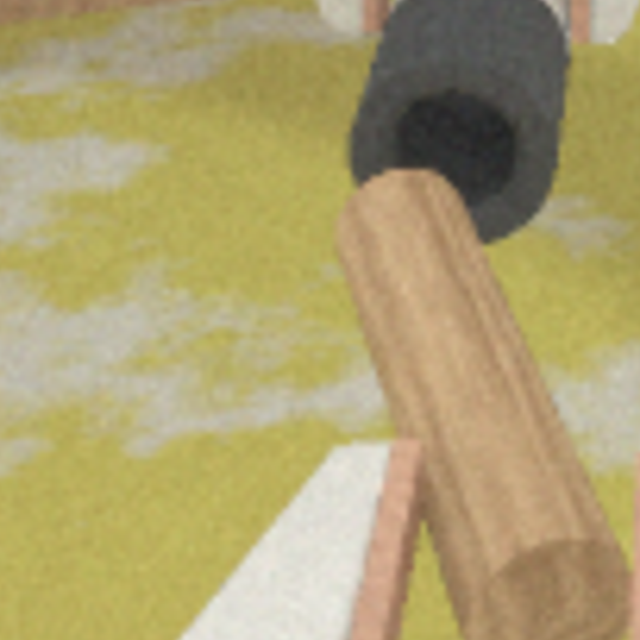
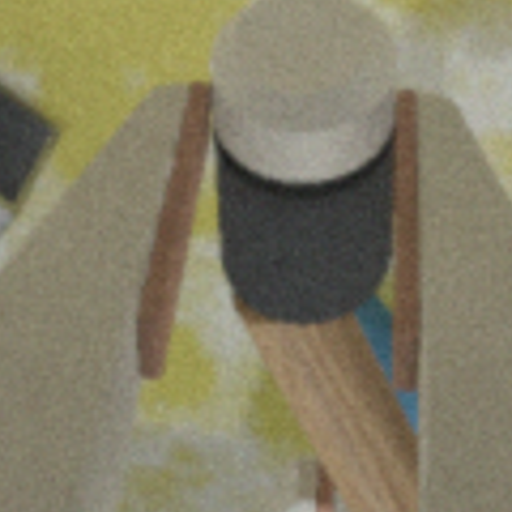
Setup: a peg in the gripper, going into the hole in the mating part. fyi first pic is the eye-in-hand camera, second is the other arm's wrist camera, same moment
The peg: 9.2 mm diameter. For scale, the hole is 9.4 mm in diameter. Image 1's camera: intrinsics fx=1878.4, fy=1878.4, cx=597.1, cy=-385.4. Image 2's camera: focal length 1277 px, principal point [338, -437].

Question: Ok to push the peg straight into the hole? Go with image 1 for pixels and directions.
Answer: No. Swing the peg's back end 20 degrees left and 6 degrees farther from the camera, pivoting on its tip. Shift the peg 2.4 mm right and 2.2 mm closer to the camera. Then push it straight in.
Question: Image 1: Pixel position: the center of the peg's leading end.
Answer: [400, 228]
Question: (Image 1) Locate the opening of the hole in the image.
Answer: [452, 156]
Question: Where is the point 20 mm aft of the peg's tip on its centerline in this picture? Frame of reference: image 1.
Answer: [470, 407]
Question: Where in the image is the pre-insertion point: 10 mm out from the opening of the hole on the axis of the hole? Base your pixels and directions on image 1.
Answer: [434, 235]
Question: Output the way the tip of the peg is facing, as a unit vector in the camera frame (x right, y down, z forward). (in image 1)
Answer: [-0.31, -0.24, 0.92]
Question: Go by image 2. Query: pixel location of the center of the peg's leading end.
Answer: [277, 277]
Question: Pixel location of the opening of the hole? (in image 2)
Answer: [306, 243]
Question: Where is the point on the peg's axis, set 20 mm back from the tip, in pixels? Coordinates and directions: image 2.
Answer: [351, 415]
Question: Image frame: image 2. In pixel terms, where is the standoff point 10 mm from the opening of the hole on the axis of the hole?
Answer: [307, 318]
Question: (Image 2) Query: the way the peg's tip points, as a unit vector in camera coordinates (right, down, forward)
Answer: [-0.35, -0.87, -0.35]
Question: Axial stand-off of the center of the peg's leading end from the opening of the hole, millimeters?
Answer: 6.8 mm
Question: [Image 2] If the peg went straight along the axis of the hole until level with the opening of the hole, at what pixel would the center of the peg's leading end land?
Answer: [276, 225]
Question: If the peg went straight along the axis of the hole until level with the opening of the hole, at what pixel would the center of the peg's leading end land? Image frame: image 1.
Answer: [413, 174]
